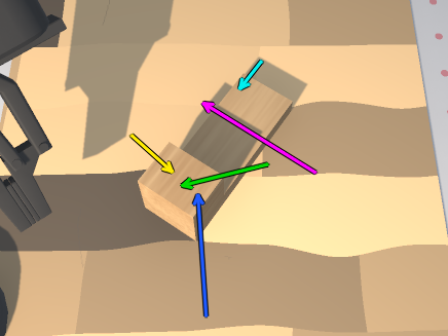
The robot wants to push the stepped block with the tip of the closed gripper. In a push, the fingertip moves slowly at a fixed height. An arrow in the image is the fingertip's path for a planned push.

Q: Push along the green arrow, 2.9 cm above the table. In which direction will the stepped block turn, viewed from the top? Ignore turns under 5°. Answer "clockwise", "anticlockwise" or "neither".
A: clockwise
